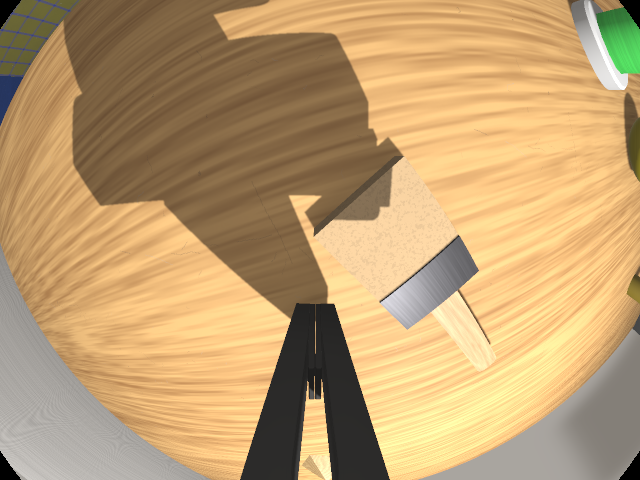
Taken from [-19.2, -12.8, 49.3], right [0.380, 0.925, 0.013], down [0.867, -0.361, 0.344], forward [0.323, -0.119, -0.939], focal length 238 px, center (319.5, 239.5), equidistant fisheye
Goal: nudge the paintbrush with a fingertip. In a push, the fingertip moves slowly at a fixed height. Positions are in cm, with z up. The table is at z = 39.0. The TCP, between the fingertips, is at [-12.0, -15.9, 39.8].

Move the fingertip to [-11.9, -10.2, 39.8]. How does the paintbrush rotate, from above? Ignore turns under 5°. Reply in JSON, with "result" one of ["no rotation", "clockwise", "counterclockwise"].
{"result": "clockwise"}

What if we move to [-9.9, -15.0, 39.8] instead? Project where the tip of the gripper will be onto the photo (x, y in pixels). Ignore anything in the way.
[345, 342]

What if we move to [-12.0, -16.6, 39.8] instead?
[302, 325]

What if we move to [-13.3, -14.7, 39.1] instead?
[328, 286]
